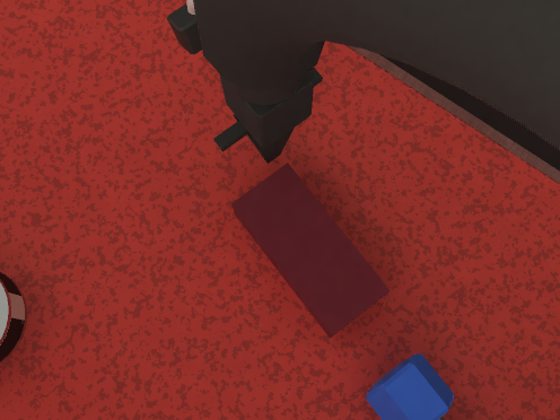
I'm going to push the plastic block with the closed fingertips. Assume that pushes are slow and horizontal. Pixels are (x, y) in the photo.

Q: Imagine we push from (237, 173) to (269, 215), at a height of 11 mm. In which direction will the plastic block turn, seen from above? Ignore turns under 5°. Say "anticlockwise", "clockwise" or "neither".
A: neither
